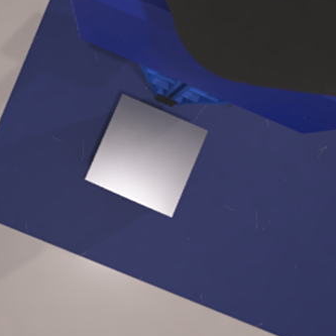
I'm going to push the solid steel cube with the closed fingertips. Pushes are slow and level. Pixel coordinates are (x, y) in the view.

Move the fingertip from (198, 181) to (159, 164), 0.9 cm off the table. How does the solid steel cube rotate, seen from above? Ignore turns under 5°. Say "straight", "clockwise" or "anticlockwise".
straight
